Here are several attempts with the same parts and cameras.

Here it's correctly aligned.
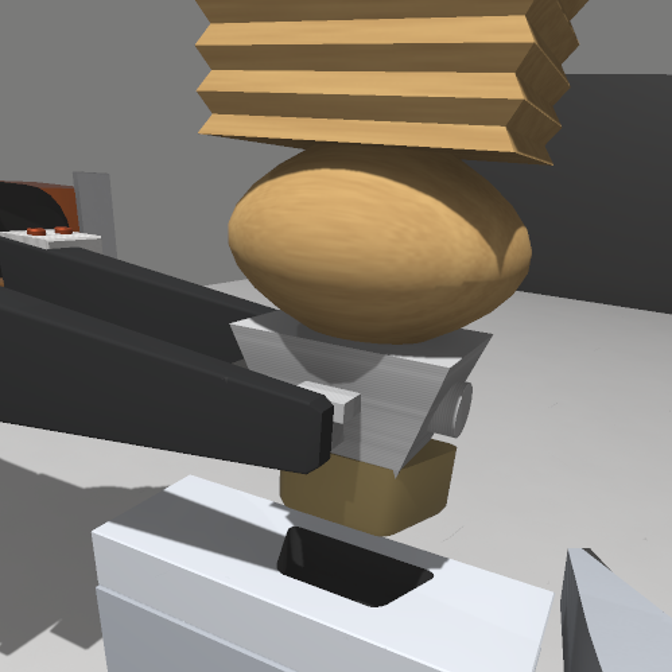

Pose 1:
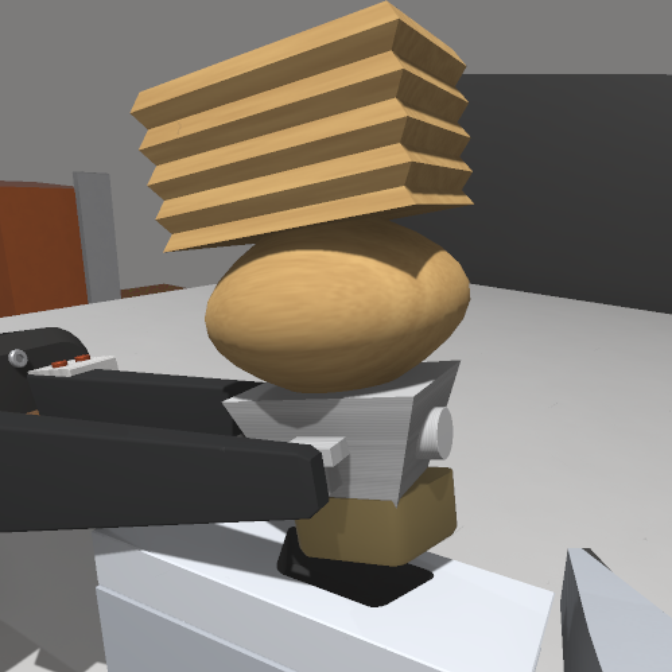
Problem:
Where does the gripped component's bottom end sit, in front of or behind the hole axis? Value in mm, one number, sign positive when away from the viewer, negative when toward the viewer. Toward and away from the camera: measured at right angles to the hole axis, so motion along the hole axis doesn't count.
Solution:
+2.4
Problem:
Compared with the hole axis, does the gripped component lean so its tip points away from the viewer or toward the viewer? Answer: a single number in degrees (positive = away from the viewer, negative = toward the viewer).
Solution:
-5
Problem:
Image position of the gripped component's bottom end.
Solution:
(366, 541)
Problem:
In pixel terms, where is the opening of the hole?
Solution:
(343, 567)
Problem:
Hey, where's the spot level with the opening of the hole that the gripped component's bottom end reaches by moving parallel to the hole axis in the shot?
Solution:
(364, 563)
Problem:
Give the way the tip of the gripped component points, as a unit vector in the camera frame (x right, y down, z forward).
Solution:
[0.15, 0.92, 0.36]

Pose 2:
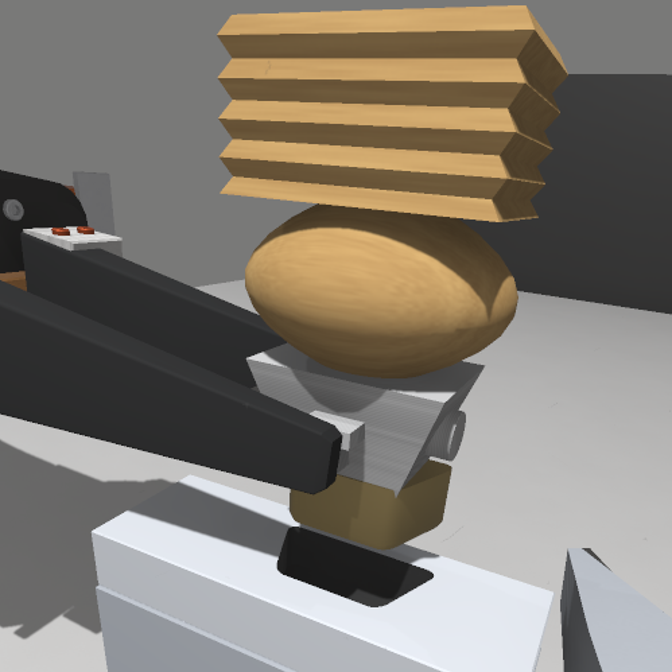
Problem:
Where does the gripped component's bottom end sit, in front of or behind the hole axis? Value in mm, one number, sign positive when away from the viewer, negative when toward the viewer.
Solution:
+7.3
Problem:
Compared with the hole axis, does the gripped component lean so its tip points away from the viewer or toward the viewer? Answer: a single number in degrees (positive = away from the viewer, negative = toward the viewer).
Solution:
0
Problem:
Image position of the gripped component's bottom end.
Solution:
(354, 517)
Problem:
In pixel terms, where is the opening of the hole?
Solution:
(343, 567)
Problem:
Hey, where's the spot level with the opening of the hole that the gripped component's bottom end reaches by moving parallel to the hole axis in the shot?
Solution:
(350, 548)
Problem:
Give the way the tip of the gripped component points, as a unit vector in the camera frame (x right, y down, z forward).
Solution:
[-0.07, 0.88, 0.46]

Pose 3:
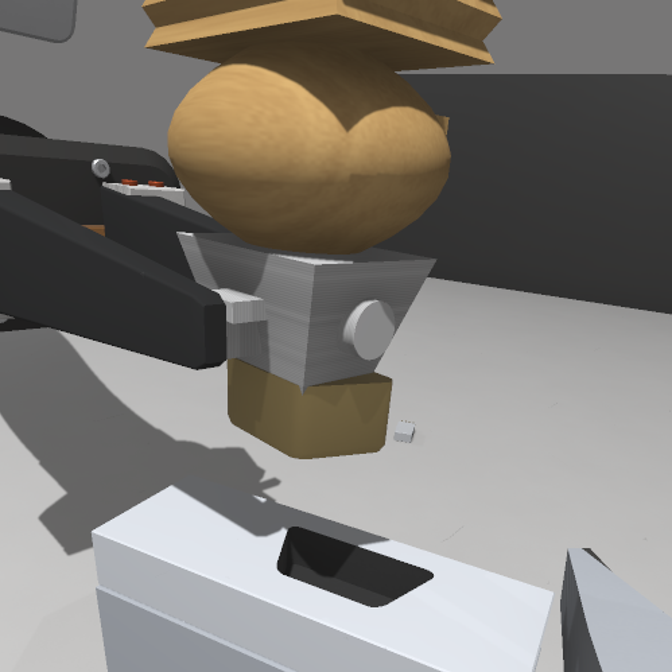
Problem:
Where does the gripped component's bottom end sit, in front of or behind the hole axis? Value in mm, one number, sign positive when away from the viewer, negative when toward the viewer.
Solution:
+6.4
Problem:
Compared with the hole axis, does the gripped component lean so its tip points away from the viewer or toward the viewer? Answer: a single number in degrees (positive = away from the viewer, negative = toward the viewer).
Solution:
0
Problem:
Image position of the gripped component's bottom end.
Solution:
(294, 430)
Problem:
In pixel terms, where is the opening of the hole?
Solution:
(343, 567)
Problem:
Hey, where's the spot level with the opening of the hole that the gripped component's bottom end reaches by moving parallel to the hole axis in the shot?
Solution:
(289, 546)
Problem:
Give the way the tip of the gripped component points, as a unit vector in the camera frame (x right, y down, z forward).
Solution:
[-0.07, 0.88, 0.46]

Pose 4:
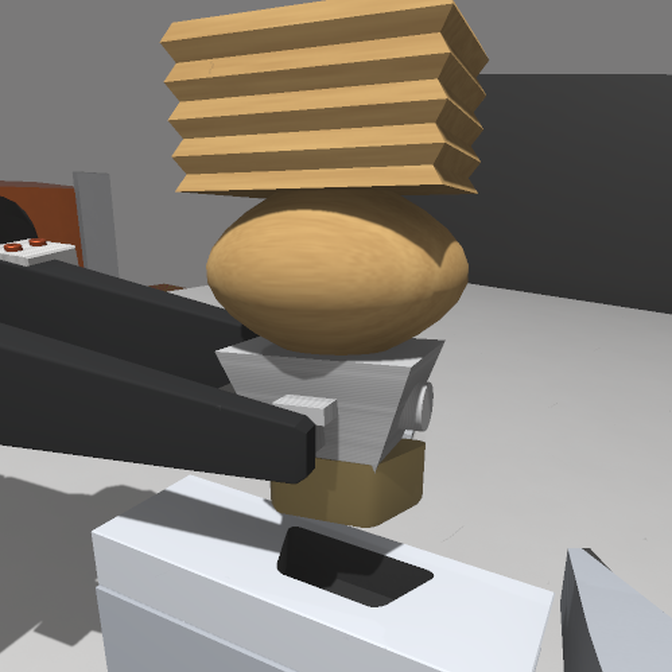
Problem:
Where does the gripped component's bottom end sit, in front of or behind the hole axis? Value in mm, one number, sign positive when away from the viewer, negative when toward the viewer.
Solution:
+9.8
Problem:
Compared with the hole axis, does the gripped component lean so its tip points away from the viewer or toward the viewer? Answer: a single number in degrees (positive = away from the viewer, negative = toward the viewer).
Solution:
-4
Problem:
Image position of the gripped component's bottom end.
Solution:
(335, 504)
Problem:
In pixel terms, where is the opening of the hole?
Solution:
(343, 567)
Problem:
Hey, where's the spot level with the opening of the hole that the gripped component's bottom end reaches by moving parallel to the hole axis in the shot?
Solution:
(332, 540)
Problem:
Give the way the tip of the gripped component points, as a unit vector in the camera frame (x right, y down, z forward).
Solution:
[0.00, 0.92, 0.40]

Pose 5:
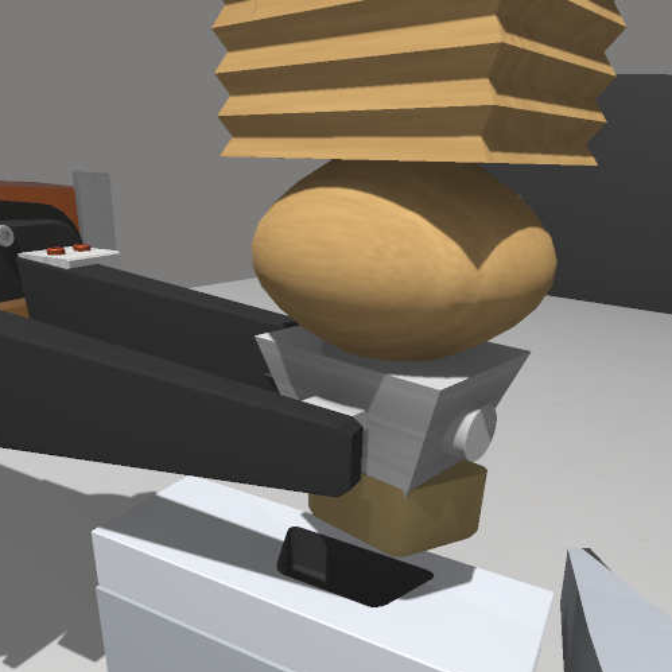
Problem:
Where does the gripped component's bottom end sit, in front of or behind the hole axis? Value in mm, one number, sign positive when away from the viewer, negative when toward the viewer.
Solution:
-2.3
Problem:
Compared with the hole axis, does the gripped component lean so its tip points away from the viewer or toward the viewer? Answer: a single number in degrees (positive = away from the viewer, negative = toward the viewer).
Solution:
+1
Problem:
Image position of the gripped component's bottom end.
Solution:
(378, 517)
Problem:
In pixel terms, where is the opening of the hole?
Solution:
(343, 567)
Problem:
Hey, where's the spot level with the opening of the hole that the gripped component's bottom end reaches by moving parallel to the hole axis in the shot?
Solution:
(370, 577)
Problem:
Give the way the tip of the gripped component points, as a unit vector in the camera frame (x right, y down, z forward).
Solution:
[-0.02, 0.88, 0.48]

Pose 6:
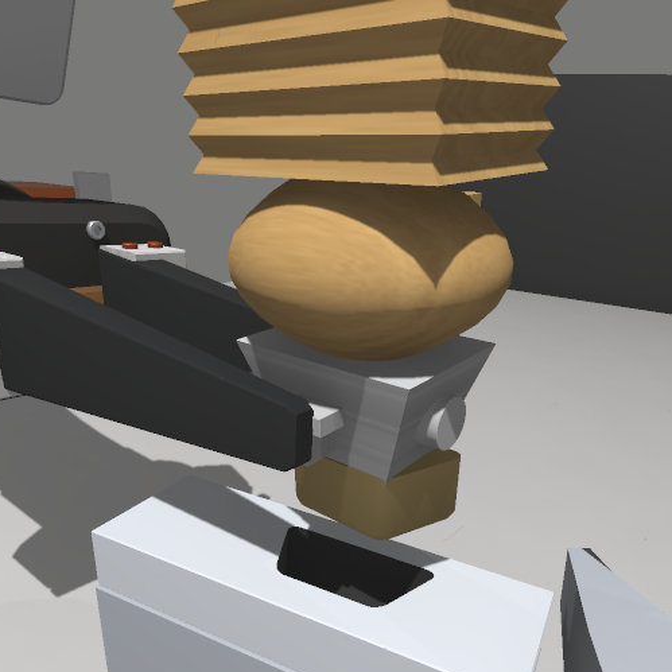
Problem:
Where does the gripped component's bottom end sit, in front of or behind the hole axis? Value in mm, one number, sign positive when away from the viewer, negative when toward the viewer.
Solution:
+5.0
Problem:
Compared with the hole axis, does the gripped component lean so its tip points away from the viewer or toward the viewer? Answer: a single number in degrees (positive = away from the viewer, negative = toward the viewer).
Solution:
+4
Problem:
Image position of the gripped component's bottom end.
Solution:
(362, 503)
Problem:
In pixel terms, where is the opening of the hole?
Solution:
(343, 567)
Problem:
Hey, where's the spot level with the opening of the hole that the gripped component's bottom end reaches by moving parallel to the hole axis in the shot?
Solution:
(356, 554)
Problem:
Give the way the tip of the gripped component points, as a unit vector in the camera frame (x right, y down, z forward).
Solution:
[0.02, 0.85, 0.52]
